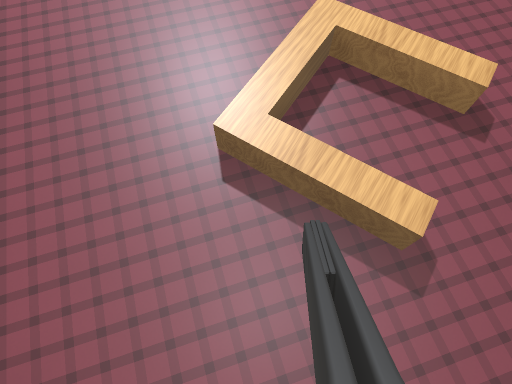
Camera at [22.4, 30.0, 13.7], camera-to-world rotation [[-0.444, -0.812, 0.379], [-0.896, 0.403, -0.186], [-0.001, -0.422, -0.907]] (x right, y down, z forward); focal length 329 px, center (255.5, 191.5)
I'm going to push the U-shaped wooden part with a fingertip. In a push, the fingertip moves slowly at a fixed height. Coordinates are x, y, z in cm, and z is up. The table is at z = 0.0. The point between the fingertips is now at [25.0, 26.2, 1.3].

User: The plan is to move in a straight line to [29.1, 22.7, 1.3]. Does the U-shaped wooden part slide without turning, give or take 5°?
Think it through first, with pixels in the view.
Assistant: The push goes from [313, 234] to [333, 125].
In the view, it goes mostly up.
The center of mass is at [337, 97]. Projected to the push's height, it's at [338, 93].
The push's line passes through the center of mass.
Pushing up, through the center of mass, slides it with almost no turn.
Answer: Yes

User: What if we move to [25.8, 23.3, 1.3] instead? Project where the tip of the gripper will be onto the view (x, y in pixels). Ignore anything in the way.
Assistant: [362, 187]
